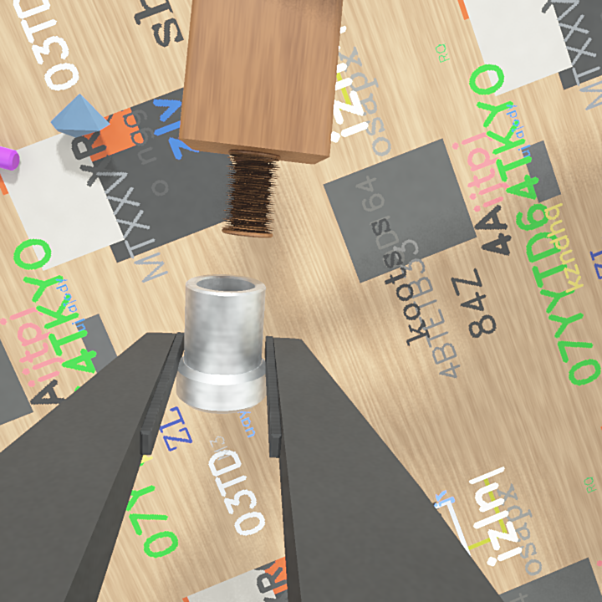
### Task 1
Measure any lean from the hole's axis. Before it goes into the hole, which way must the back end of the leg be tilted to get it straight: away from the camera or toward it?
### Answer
The back end must be tilted 5° toward the camera.
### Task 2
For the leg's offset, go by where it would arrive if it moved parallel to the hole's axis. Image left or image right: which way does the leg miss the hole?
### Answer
Image right
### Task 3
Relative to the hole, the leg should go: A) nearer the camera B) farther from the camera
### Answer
B
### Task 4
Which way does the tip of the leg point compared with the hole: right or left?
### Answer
Left
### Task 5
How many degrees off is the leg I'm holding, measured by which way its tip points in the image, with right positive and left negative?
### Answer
-3°
